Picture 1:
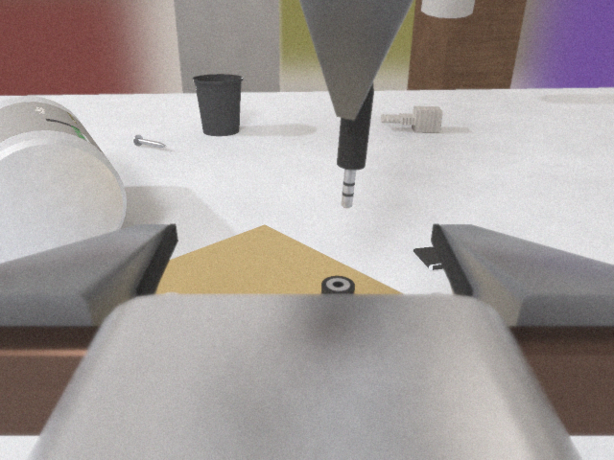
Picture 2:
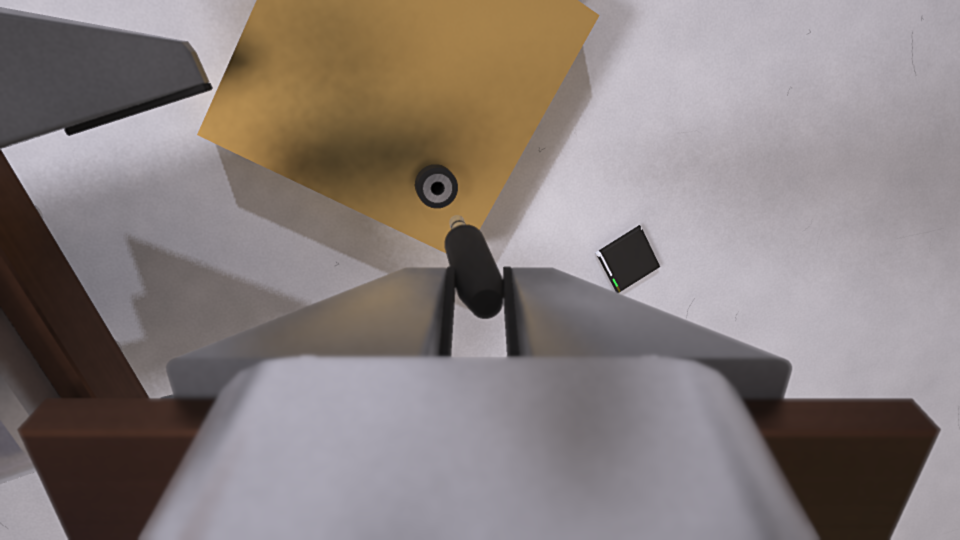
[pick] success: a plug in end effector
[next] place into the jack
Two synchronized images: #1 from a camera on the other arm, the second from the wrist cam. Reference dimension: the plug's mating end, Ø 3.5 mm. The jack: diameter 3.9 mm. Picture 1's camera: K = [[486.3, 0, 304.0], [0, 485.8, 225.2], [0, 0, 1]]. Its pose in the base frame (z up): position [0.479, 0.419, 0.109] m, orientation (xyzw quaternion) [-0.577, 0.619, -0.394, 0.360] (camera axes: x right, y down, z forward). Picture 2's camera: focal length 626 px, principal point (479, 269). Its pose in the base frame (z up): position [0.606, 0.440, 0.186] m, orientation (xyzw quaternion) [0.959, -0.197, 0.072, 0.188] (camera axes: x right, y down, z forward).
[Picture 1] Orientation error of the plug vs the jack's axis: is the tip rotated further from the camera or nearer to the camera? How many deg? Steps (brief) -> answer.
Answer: If it were straight, the plug would be seen about 67° from end-on
It's seen about 63° from end-on
Its back end leans 67 - 63 = 4° nearer to the camera, so its tip points further from the camera
Answer: 4 degrees further
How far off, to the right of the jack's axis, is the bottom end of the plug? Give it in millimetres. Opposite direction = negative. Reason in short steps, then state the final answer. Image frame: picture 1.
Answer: Tip at (346, 206), jack at (338, 284)
Gap along the axis ≈ 28.4 mm
Pushed straight in, it lands at (342, 285)
Its miss has a component of 4.5 px to the right
Scale that way ≈ 3.01 px/mm
Offset = 4.5 / 3.01 = 1.5 mm
Answer: 1.5
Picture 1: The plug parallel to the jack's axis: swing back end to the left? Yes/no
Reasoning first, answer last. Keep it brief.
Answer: Tip at (346, 206)
20 mm back along its center line: (352, 145)
If it were straight, that would be at (349, 143)
The difference has a component of 3.3 px to the right
At about 3.49 px/mm, that's 3.3 / 3.49 = 0.9 mm
Its back end leans asin(0.9 / 20) = 3° that way, so its tip points to the left
Answer: Yes
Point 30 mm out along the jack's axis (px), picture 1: (341, 201)
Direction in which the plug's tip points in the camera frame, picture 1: [-0.05, 0.87, 0.50]
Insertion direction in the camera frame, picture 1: [-0.01, 0.90, 0.43]
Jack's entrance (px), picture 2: (437, 188)
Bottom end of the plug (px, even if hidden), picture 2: (456, 221)
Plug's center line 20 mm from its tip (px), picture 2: (468, 254)
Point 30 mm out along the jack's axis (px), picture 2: (457, 216)
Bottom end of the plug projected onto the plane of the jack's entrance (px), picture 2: (437, 193)
